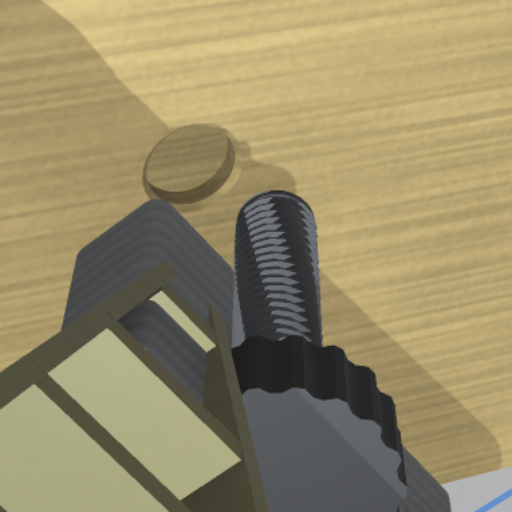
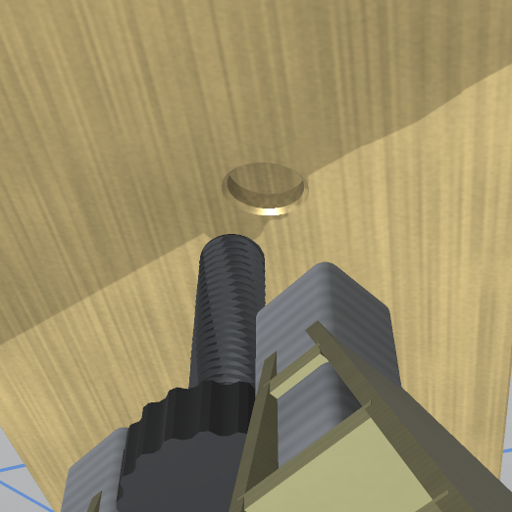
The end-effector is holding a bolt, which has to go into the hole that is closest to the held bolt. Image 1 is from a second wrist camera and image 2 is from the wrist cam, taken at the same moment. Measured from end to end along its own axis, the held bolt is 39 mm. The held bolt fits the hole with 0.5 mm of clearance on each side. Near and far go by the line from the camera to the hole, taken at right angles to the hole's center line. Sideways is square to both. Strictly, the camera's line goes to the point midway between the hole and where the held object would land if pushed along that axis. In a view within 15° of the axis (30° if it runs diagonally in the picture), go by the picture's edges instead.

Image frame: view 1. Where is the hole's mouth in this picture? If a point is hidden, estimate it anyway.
[193, 168]

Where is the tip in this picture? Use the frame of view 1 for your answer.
[275, 223]

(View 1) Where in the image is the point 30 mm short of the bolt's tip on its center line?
[277, 418]

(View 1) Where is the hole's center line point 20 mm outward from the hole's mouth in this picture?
[264, 293]

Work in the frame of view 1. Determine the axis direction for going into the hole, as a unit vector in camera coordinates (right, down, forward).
[-0.35, -0.45, 0.82]

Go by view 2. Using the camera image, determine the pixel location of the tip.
[232, 259]

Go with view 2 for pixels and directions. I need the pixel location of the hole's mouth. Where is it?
[265, 189]

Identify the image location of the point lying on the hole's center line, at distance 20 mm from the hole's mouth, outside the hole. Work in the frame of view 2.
[254, 340]

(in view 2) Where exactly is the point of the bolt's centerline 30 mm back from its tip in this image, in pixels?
[225, 440]

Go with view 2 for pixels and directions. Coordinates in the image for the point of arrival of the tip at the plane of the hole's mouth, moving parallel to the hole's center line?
[235, 224]

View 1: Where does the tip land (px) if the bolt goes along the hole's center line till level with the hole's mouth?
[257, 194]

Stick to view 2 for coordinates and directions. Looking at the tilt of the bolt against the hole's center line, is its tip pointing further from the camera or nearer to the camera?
further

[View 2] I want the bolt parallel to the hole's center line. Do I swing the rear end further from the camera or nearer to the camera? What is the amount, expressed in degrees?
further, 21 degrees

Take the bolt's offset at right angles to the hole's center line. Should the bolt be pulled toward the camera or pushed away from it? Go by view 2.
pulled

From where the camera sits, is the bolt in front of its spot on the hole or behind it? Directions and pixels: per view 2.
behind

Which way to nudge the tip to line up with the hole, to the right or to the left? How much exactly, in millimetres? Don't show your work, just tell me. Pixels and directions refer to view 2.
right, 3.2 mm

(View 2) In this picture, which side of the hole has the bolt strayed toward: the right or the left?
It has strayed toward the left.

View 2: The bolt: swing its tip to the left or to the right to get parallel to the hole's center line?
right

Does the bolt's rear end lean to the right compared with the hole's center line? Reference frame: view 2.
yes
